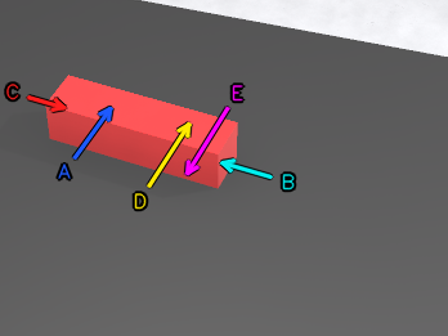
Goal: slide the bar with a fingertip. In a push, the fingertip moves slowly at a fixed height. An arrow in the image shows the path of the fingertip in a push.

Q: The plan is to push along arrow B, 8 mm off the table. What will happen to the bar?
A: It slides along with almost no turn.
